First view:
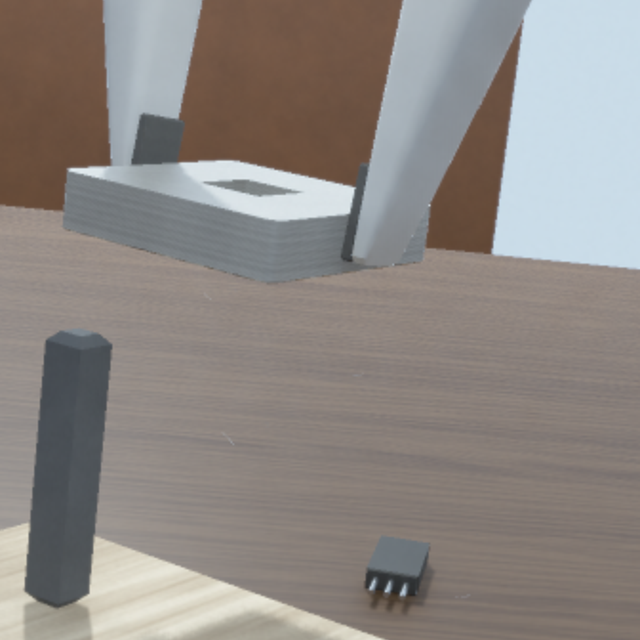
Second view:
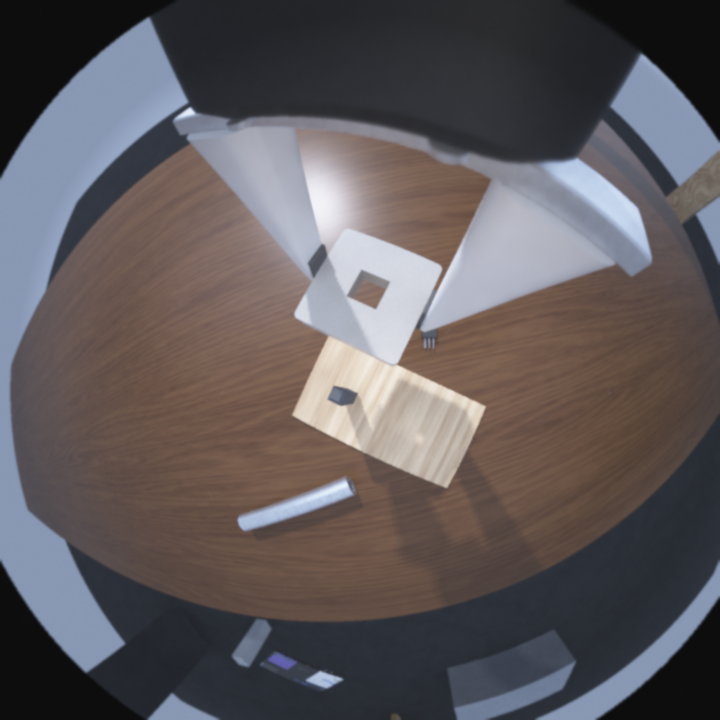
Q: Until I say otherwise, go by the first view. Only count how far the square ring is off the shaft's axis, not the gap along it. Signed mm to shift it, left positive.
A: 23.9 mm
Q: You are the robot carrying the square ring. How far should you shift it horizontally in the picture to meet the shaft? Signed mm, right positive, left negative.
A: -23.9 mm
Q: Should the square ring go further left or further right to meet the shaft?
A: left
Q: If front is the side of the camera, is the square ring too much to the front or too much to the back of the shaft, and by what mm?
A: Too much to the back, 35.5 mm.
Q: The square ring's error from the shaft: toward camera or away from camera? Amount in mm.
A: Away from camera, 35.5 mm.
